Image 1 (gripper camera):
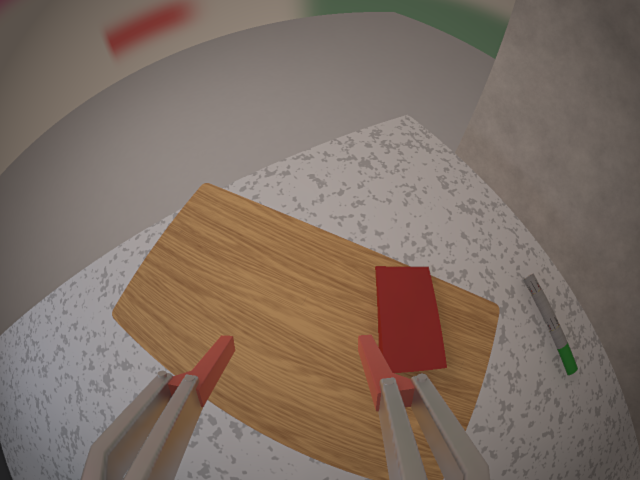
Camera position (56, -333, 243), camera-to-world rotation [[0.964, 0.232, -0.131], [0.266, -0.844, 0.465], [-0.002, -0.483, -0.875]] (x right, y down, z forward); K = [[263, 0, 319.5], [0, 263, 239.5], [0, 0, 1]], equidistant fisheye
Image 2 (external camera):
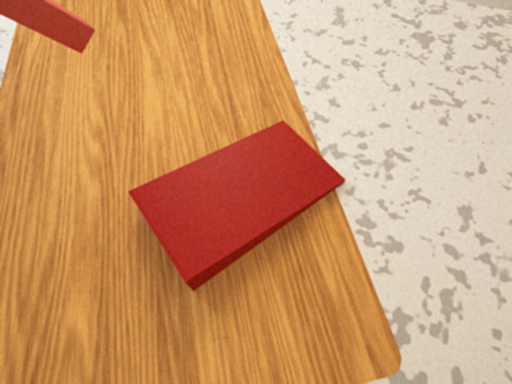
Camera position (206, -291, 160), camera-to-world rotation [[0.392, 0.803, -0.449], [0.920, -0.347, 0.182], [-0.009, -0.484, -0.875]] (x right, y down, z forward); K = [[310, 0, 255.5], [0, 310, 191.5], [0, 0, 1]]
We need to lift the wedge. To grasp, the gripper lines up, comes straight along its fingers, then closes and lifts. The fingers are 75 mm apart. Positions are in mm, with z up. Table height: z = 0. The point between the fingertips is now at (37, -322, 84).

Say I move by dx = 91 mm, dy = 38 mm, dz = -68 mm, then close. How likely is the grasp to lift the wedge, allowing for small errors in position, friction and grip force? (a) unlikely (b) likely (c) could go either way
c
